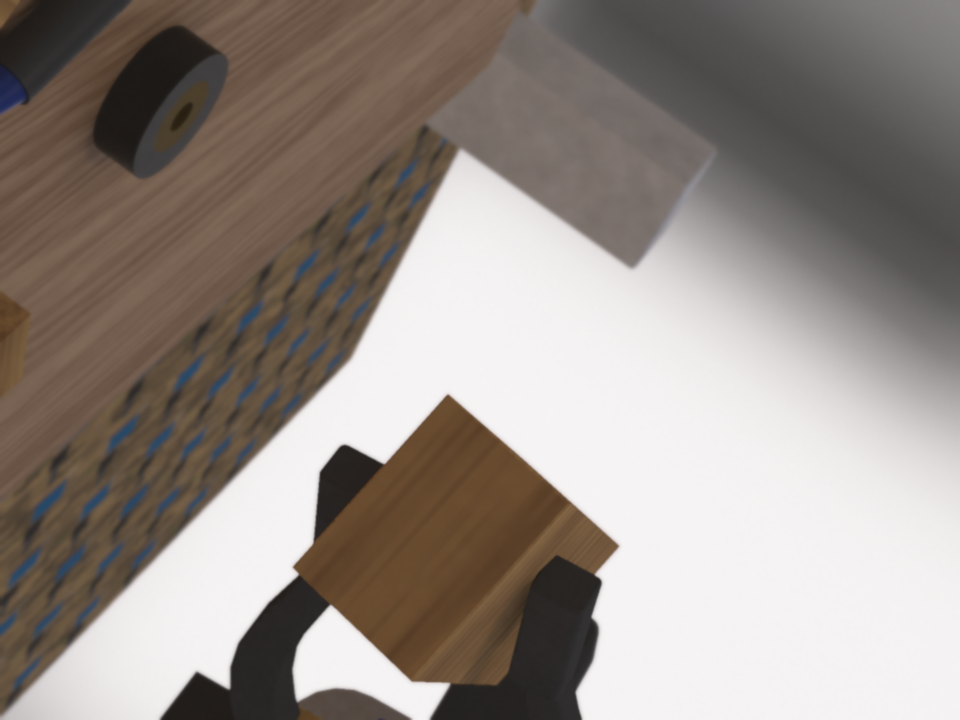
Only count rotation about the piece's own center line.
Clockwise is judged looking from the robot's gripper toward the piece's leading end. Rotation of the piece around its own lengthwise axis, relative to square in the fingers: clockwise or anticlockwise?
anticlockwise
